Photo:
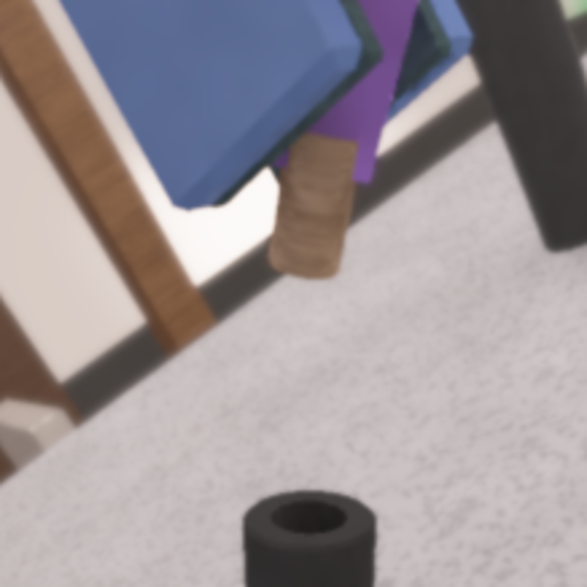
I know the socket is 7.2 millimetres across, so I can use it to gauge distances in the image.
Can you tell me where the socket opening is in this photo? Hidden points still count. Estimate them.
(309, 516)

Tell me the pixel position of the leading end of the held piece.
(303, 265)

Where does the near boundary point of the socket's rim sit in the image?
(309, 533)

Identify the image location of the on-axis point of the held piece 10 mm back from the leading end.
(323, 146)

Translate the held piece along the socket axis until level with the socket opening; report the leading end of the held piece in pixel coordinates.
(304, 497)

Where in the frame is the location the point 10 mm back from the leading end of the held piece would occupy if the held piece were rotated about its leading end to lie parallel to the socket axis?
(303, 140)

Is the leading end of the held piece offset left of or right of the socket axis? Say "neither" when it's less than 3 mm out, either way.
neither

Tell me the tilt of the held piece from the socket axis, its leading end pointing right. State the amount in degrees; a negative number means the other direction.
-10

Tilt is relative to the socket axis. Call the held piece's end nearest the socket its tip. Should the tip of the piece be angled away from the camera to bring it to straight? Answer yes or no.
no

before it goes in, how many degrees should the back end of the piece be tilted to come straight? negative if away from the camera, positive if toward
-8°

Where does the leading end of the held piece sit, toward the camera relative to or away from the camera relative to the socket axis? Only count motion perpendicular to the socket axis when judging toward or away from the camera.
away

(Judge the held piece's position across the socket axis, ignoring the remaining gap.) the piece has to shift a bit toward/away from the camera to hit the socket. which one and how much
toward, 4.3 mm

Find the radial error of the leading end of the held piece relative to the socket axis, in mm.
4.3 mm
